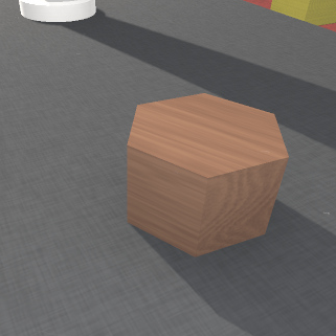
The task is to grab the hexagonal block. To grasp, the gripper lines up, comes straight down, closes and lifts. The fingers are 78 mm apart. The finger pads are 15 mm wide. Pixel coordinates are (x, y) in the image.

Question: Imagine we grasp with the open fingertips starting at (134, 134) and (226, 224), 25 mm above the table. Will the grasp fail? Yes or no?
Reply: No
